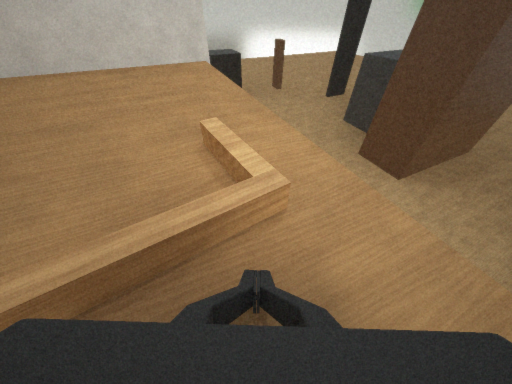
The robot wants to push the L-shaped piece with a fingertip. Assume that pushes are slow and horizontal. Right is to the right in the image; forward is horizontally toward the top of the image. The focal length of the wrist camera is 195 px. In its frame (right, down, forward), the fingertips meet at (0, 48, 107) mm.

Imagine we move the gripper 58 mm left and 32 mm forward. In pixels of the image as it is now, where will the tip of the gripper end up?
(170, 230)

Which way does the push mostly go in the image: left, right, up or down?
left

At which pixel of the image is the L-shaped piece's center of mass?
(204, 194)

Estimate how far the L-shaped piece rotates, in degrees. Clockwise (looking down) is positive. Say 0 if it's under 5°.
15
